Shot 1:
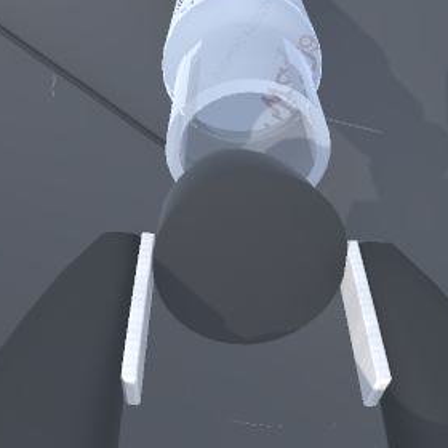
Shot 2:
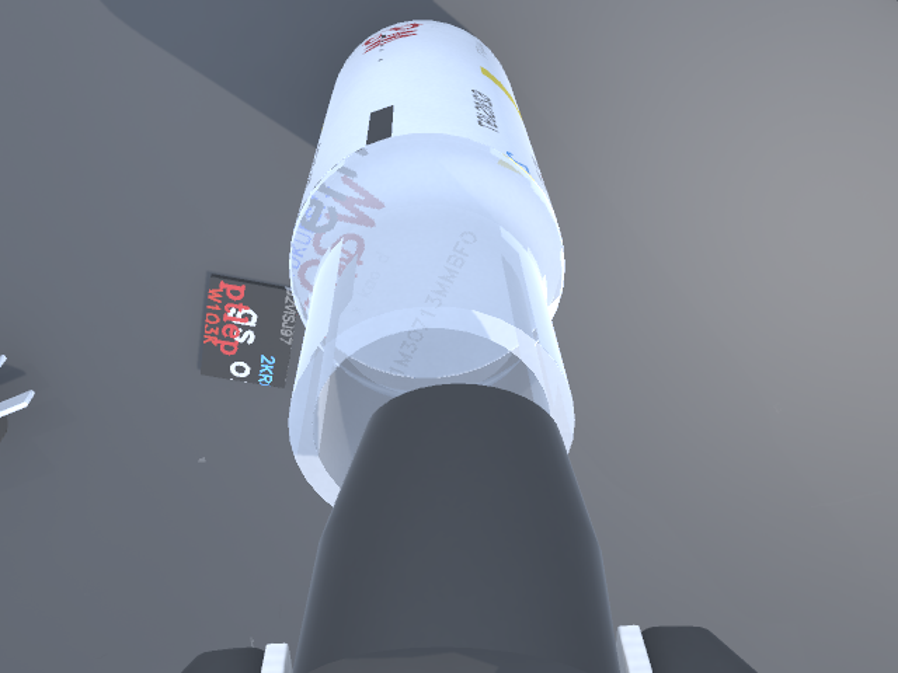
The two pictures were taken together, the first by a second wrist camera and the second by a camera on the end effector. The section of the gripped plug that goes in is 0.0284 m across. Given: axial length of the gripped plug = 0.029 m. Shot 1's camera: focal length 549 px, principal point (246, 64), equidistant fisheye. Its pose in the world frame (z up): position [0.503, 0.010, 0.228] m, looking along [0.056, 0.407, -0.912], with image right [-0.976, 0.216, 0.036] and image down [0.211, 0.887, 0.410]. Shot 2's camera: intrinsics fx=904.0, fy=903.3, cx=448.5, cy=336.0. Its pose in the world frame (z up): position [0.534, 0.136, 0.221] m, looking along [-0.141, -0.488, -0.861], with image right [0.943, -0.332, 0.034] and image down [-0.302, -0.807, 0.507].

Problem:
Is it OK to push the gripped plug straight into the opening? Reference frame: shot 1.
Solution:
No. Swing the gripped plug's back end 6 degrees left and 18 degrees away from the camera, pivoting on its leading end. Move the gripped plug 3.9 mm right and 4.7 mm towards the camera. Then guide it straight in.

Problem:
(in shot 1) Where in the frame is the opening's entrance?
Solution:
(248, 153)

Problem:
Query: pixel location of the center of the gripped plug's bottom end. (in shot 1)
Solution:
(231, 199)

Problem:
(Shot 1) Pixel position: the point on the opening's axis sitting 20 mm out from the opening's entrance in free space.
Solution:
(252, 214)

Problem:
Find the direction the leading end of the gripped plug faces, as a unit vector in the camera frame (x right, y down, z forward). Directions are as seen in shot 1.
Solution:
[-0.14, -0.11, 0.99]

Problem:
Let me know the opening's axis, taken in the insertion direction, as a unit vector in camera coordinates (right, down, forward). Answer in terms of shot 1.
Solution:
[-0.04, -0.41, 0.91]

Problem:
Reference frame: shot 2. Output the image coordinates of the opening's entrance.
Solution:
(432, 431)

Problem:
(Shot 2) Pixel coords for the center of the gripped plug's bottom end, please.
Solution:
(462, 444)

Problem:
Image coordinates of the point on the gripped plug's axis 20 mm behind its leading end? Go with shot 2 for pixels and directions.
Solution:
(457, 617)

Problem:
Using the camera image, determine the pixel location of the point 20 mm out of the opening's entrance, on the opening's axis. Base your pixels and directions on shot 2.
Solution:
(435, 546)

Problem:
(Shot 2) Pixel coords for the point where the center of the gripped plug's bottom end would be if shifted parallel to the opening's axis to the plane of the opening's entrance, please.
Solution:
(458, 395)

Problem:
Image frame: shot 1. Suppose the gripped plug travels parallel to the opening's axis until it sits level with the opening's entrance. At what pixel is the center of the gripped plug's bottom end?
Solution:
(230, 172)
